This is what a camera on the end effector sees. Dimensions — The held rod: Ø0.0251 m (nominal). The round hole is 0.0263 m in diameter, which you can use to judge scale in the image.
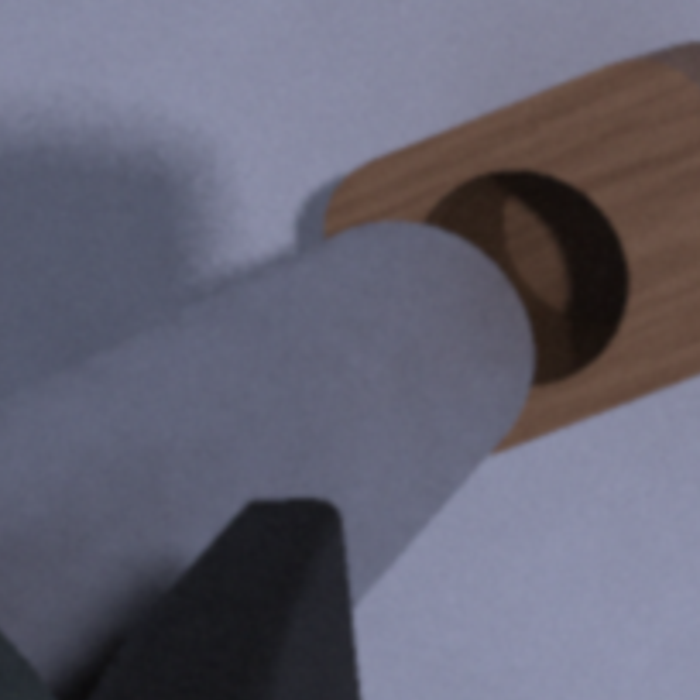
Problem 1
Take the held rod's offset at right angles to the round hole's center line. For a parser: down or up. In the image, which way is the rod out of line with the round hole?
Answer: up
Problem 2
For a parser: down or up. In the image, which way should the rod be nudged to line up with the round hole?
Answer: down
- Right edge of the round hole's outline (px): (629, 279)
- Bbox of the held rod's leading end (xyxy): [268, 221, 533, 479]
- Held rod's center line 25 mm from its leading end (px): (329, 408)
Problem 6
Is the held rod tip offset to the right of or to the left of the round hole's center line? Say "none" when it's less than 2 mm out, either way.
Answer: none
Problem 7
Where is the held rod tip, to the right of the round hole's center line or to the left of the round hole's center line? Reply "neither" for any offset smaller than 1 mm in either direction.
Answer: neither
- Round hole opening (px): (519, 279)
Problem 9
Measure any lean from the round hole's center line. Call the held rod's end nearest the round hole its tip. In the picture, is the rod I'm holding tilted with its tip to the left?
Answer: Yes
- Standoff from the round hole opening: 54 mm
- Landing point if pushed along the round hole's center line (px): (523, 271)
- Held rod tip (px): (401, 352)
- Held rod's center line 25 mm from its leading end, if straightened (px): (320, 405)
